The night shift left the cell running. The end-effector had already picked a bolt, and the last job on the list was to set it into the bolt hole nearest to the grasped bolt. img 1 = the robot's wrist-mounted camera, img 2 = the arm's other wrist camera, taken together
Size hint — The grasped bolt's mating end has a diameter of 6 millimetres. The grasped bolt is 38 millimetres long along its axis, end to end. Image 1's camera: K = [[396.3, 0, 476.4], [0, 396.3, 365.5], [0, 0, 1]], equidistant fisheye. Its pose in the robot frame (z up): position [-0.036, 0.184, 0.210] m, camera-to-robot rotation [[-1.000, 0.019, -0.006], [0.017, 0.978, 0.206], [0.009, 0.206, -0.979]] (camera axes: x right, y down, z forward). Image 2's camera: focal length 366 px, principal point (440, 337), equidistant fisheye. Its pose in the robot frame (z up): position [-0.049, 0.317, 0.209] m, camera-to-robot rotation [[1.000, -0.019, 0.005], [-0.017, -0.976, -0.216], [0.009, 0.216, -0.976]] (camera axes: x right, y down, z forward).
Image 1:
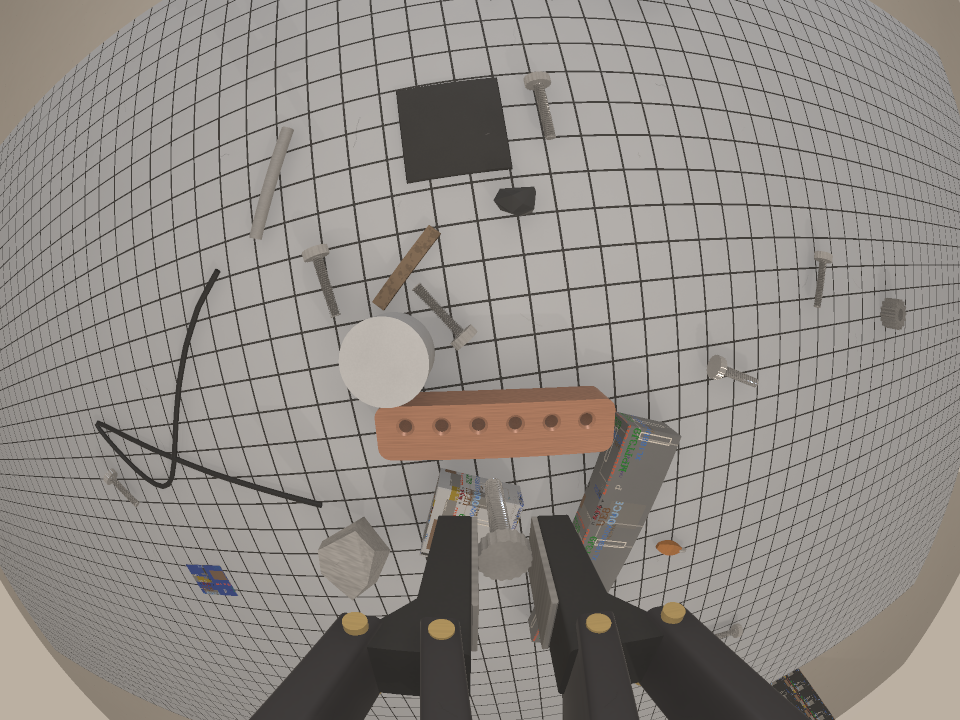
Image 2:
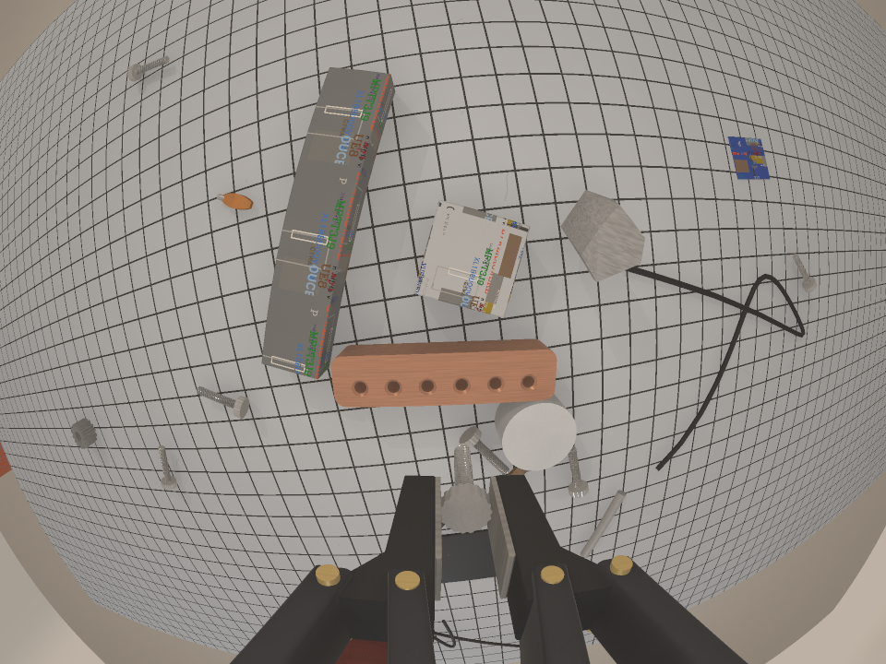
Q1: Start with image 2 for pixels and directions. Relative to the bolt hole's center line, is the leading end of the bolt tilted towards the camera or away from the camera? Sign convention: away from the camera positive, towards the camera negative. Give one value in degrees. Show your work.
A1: Leading end at (462, 451)
30 mm back along its center line: (465, 497)
If it were straight, that would be at (468, 501)
The difference has a component of 4.3 px towards the camera
At about 2.62 px/mm, that's 4.3 / 2.62 = 1.6 mm
Its tail end leans asin(1.6 / 30) = 3° that way, so its leading end points away from the camera
Answer: 3
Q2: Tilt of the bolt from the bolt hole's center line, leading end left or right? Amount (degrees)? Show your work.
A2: Leading end at (462, 451)
30 mm back along its center line: (465, 497)
If it were straight, that would be at (468, 501)
The difference has a component of 2.7 px left
At about 3.45 px/mm, that's 2.7 / 3.45 = 0.8 mm
Its tail end leans asin(0.8 / 30) = 2° that way, so its leading end points right
Answer: Right, 2°
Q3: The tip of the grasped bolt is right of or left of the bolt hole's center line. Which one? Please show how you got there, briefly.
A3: Leading end at (462, 451), bolt hole at (461, 385)
Gap along the axis ≈ 63.6 mm
Pushed straight in, it lands at (454, 390)
Its miss has a component of 8.3 px left
Scale that way ≈ 1.91 px/mm
Offset = 8.3 / 1.91 = 4.3 mm
Answer: Left
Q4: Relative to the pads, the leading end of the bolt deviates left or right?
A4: Right
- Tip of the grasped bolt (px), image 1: (493, 484)
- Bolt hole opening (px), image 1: (478, 425)
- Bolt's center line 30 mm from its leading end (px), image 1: (502, 542)
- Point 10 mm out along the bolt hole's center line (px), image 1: (478, 433)
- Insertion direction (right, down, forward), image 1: [-0.01, -0.21, 0.98]
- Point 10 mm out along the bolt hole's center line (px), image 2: (463, 392)
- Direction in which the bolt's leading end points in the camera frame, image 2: [0.03, -0.17, 0.99]
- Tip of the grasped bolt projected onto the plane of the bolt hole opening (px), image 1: (486, 420)
